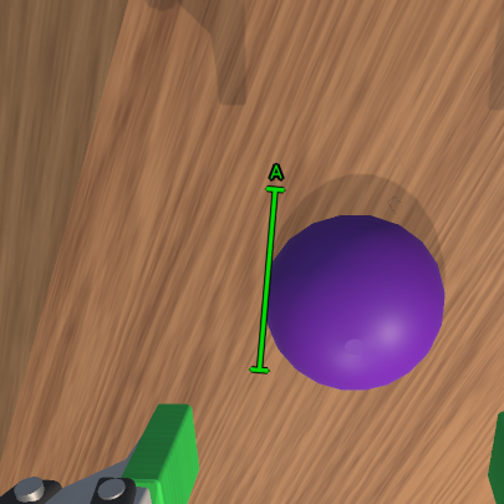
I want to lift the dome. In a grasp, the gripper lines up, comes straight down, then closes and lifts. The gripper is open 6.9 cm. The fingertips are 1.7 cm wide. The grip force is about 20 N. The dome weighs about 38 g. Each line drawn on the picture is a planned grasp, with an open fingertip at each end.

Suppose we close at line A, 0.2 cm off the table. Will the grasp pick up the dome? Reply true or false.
false
